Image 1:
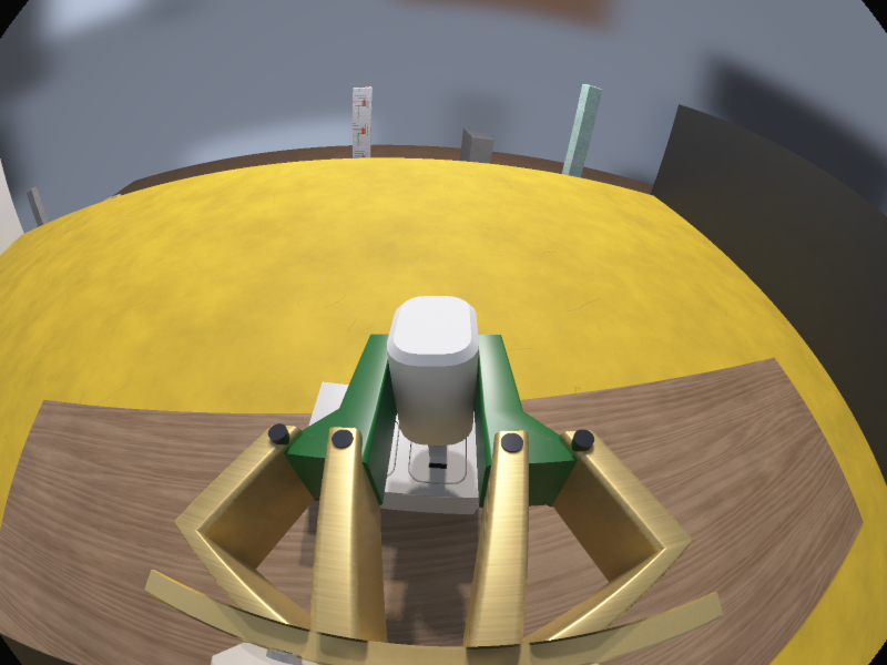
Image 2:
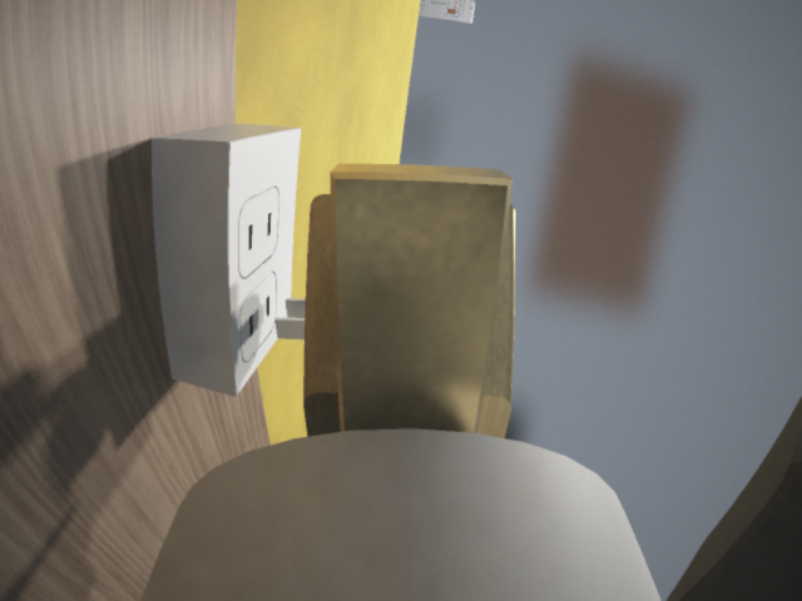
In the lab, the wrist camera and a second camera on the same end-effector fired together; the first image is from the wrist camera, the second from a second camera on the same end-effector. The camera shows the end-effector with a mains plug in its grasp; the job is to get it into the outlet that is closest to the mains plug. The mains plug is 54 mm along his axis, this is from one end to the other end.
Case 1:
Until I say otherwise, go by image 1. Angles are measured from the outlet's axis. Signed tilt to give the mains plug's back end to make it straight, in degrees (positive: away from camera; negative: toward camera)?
-7°
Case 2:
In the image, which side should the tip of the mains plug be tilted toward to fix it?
Left
